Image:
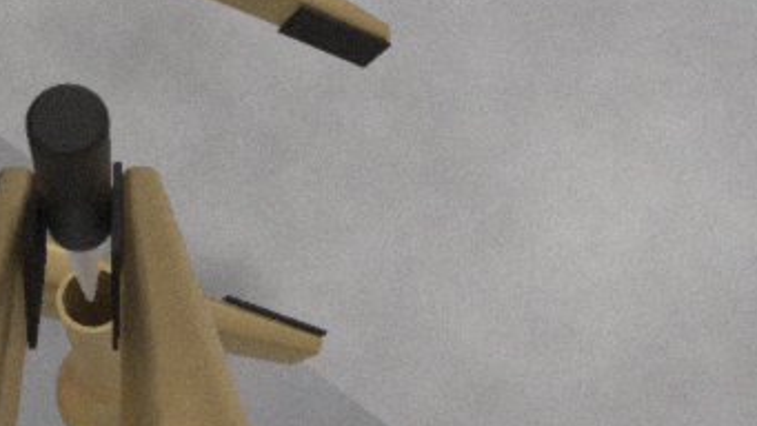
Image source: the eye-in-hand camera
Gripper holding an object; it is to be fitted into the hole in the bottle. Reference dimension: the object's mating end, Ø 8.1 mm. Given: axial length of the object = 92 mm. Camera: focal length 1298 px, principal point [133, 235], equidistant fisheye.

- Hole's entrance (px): [93, 297]
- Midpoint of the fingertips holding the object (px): [79, 208]
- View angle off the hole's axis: 22°
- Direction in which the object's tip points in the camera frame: [0.00, 0.28, 0.96]
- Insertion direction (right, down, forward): [0.07, 0.41, 0.91]
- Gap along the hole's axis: 12 mm
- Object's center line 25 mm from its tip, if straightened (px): [75, 244]
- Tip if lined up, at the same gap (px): [87, 274]
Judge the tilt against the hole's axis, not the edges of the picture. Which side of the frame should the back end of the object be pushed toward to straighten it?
Left
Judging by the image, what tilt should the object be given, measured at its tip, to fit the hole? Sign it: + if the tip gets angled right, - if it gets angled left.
2°
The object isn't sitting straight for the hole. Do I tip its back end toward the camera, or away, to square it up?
Away
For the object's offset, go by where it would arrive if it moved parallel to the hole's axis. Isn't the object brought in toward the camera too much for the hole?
Yes
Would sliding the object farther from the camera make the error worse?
No
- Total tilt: 9°
